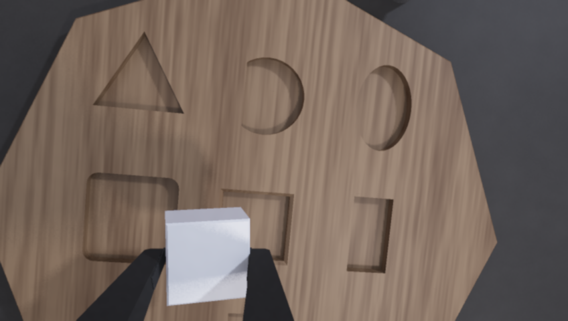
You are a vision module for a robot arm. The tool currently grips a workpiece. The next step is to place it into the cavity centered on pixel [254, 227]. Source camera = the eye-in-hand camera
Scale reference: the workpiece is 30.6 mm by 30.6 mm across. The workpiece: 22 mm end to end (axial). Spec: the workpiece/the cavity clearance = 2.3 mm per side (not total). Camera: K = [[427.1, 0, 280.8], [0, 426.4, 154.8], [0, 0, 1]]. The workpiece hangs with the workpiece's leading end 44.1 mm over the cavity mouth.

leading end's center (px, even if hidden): (203, 244)
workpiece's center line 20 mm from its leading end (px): (208, 260)
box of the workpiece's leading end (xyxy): [167, 208, 238, 281]
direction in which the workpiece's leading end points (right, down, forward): [-0.26, -0.10, 0.96]
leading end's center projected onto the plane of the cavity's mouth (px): (210, 220)
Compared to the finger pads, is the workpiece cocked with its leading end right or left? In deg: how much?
left, 15°
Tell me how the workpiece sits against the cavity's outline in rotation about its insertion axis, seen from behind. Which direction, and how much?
Counterclockwise, 5 degrees
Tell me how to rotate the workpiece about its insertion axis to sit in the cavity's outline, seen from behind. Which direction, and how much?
Clockwise, 5 degrees
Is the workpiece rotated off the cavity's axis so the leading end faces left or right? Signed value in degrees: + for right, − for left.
-9
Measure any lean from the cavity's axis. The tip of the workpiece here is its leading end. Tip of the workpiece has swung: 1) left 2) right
1
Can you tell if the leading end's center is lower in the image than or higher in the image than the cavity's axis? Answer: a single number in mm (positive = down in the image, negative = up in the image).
-4
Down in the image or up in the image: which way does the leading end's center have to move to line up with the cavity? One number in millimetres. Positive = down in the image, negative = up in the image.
4
